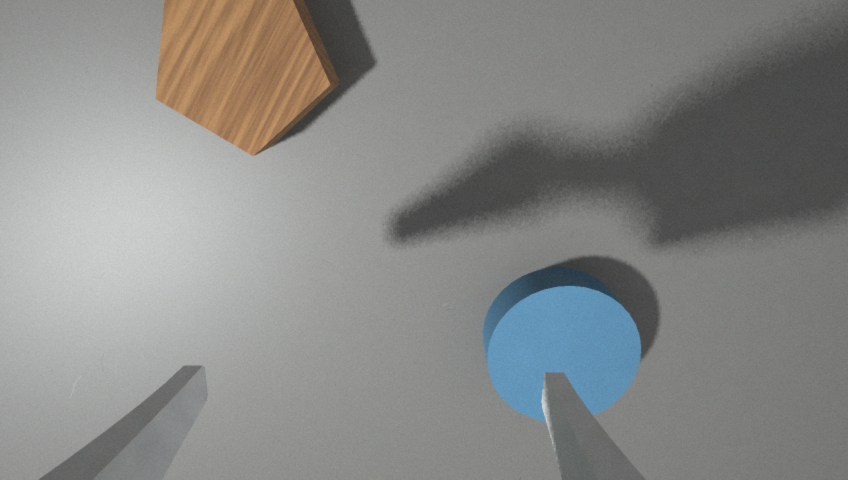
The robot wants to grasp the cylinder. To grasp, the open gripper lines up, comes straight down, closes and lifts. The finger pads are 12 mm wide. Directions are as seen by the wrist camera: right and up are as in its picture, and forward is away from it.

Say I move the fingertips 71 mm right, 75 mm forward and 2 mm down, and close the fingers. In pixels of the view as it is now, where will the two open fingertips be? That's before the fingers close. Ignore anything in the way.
[440, 341] and [670, 345]

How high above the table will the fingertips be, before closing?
9 mm

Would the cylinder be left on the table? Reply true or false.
false
